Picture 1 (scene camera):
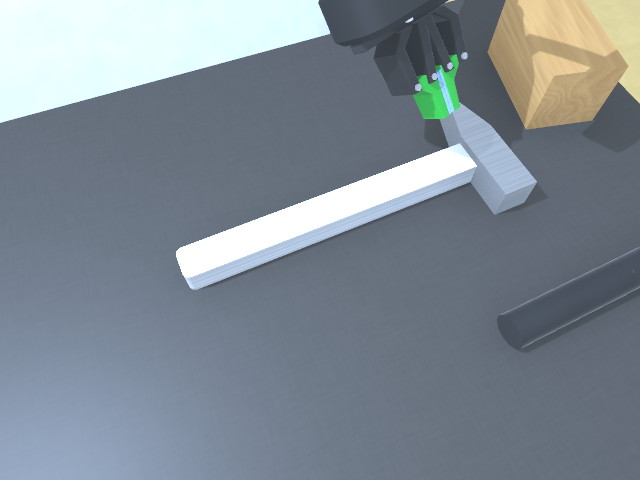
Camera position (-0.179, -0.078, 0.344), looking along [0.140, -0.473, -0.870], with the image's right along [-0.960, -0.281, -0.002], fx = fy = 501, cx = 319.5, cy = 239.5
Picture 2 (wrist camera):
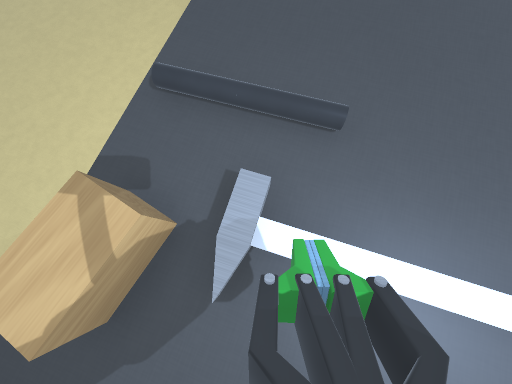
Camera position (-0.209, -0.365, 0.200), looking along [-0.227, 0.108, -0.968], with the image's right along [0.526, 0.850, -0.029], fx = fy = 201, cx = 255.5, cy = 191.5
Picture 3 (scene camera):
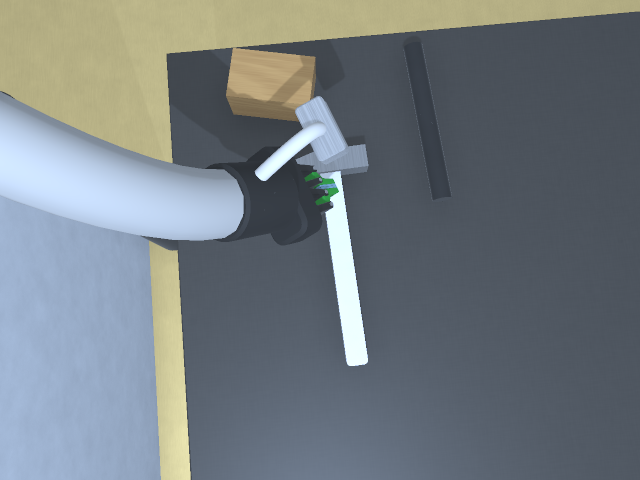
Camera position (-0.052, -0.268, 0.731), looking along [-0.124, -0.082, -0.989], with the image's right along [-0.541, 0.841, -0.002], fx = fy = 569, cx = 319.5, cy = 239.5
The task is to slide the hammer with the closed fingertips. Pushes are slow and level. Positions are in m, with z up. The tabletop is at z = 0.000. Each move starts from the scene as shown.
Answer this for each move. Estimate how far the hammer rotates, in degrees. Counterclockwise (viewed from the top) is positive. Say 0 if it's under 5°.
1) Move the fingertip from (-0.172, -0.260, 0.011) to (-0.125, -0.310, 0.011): -31
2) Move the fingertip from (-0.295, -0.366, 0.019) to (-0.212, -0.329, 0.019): -62
